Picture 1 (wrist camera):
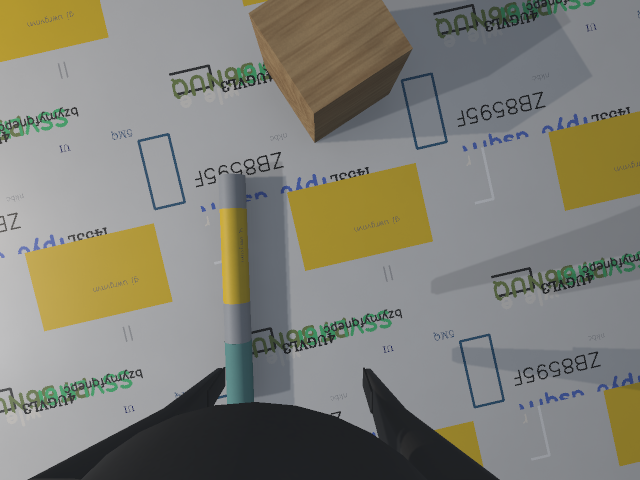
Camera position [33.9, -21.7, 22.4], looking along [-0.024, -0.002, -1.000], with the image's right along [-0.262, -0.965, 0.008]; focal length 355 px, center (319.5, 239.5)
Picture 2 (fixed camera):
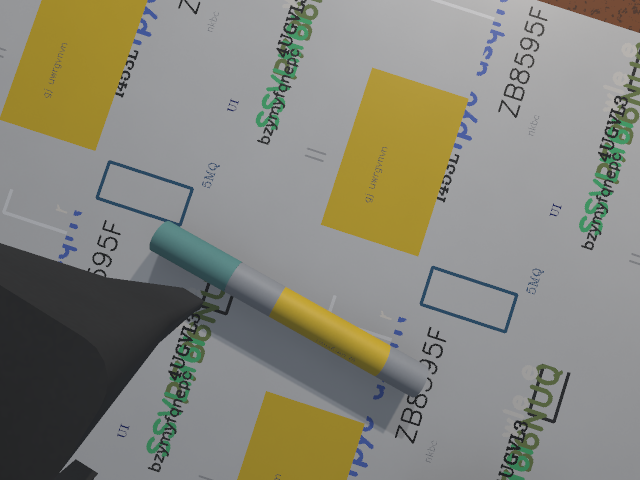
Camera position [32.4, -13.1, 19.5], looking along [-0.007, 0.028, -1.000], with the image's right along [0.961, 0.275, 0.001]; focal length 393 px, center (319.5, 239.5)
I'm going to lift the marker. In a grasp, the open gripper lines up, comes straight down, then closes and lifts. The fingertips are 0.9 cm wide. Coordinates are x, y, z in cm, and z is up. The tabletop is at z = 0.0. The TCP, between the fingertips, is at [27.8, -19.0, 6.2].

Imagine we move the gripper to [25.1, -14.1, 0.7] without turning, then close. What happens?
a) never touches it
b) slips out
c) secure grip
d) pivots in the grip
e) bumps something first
c

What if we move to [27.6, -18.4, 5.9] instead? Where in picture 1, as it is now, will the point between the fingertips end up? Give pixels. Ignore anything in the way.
[284, 380]

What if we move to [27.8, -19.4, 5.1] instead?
[303, 364]
